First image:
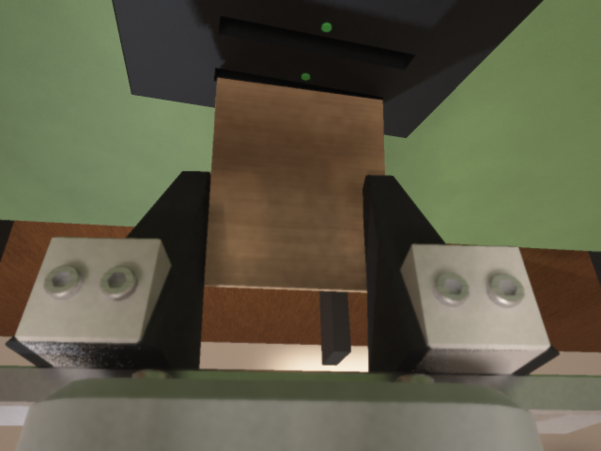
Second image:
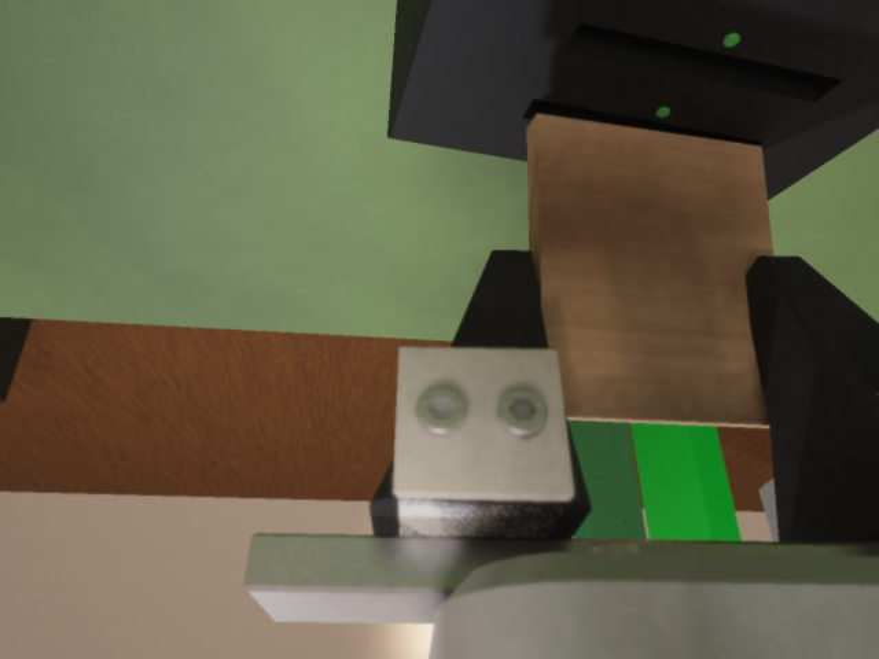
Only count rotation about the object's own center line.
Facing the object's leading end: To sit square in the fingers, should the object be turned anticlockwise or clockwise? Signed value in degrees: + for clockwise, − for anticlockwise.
12
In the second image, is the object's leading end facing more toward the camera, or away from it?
Away
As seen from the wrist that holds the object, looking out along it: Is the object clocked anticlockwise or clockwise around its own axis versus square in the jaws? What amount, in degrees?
12° clockwise
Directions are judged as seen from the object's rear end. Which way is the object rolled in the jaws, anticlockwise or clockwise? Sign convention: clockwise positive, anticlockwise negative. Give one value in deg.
12
